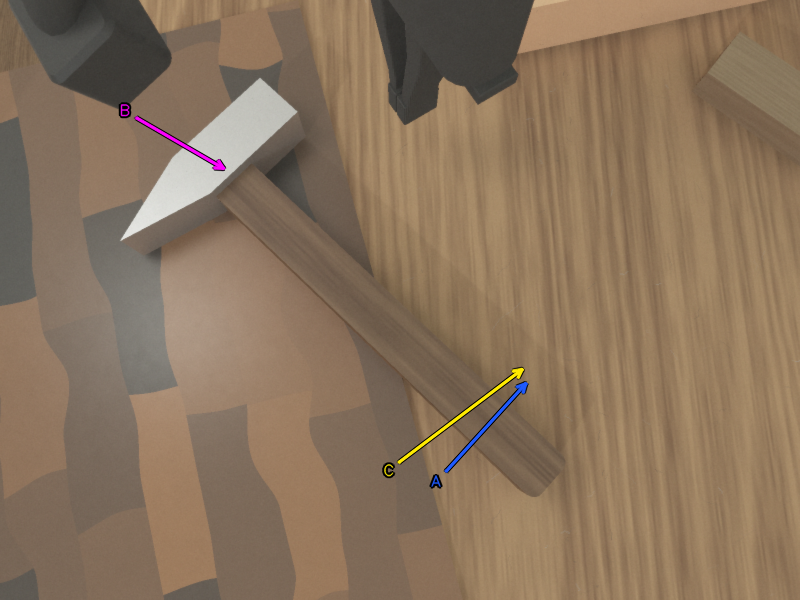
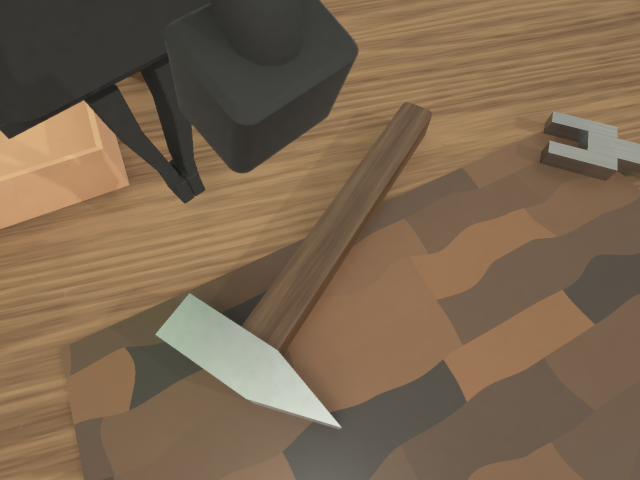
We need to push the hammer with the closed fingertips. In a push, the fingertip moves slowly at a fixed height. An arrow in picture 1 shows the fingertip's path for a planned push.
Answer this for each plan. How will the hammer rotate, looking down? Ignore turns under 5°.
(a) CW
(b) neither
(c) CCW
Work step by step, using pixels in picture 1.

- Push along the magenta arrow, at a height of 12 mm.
Center of mass: [242, 181]
Path: [136, 118] to [223, 168]
Looking along the push, its line passes 1 mm left of the center of mass.
That leaves almost no lever to turn it.
Answer: b
